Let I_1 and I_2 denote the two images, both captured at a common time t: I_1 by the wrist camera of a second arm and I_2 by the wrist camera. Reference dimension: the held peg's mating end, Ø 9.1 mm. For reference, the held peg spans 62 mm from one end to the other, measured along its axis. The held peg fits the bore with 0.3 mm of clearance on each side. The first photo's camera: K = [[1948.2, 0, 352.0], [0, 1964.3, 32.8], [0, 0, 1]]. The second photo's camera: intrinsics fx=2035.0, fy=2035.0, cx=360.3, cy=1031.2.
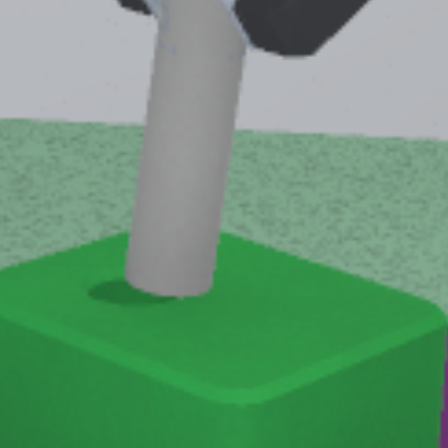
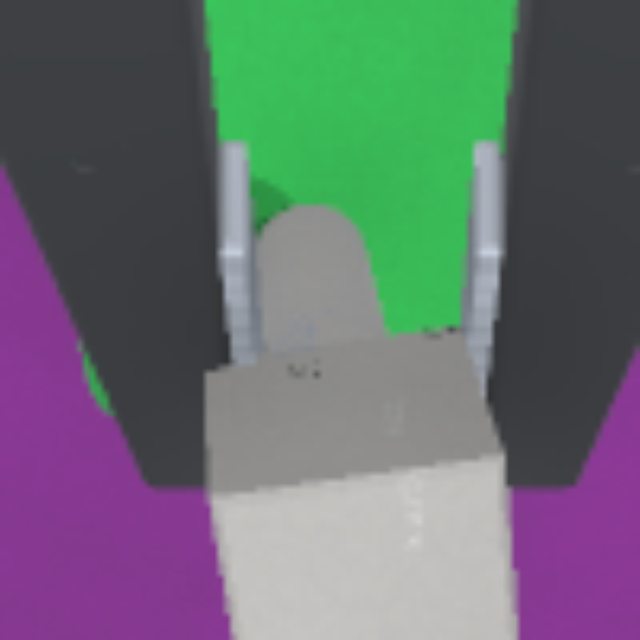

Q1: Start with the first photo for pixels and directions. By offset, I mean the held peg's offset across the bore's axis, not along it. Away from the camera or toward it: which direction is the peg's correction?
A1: Away from the camera.

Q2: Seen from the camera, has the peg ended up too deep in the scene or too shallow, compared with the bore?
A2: Too shallow

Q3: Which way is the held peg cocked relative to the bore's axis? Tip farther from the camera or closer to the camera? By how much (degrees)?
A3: Farther, 1°

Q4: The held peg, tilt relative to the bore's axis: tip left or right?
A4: Left

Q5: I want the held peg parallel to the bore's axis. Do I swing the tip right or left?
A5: Right
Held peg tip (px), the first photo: [168, 279]
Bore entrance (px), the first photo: [134, 285]
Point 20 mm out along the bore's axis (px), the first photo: [140, 103]
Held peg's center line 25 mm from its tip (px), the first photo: [200, 48]
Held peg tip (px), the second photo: [310, 264]
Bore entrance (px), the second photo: [237, 249]
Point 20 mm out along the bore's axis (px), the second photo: [225, 351]
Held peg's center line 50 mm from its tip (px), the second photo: [357, 526]
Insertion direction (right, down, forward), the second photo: [0.00, -0.66, 0.75]
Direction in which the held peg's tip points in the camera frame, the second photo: [-0.08, -0.61, 0.79]
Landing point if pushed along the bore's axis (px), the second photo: [310, 252]
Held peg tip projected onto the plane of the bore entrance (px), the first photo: [167, 302]
